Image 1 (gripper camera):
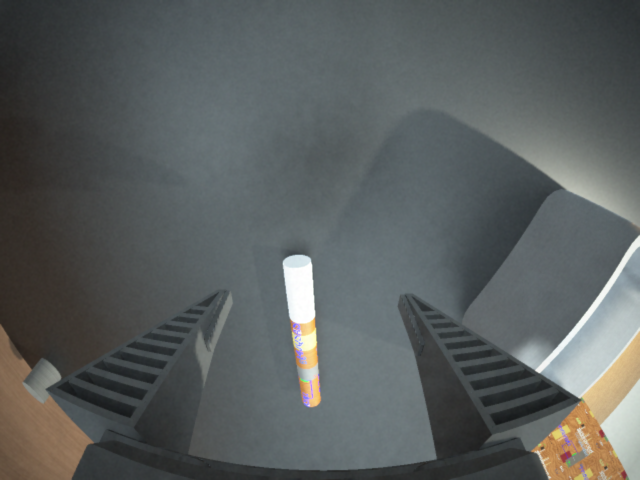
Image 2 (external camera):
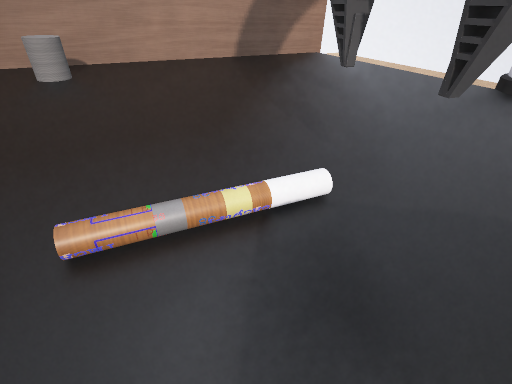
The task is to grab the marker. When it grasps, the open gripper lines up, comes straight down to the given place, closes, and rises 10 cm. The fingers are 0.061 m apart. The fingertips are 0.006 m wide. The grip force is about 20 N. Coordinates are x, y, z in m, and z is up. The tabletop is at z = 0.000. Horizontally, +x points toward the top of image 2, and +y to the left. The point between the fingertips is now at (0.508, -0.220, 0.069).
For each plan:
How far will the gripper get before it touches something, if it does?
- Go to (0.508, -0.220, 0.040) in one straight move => All the way
